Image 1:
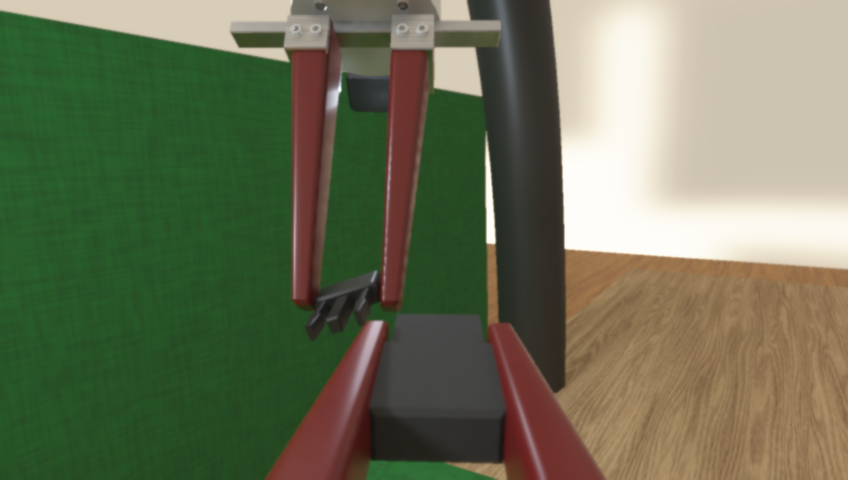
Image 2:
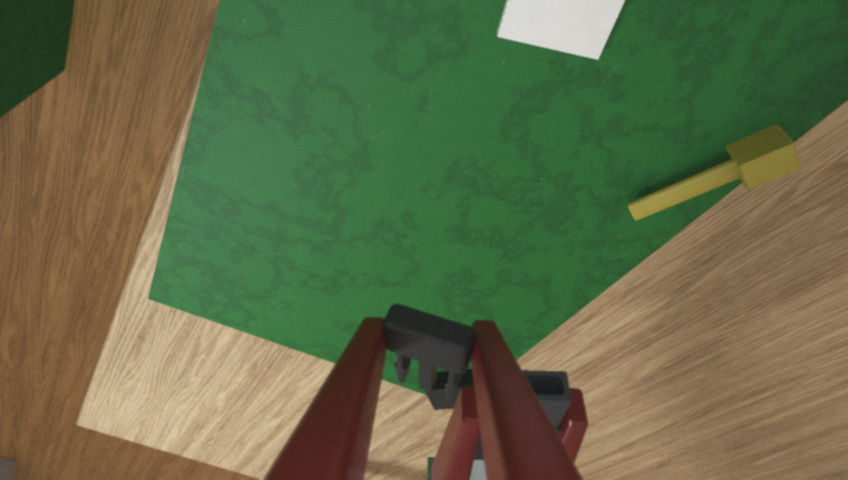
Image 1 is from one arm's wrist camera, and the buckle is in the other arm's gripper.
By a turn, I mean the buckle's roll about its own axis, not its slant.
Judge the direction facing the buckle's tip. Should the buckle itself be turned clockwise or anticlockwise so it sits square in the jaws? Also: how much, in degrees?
19 degrees clockwise
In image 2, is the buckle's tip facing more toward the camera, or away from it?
away
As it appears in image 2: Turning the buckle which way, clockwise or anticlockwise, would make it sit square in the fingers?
anticlockwise
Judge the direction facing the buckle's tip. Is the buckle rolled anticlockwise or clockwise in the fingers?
anticlockwise
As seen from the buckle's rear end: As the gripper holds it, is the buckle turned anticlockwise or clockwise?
clockwise
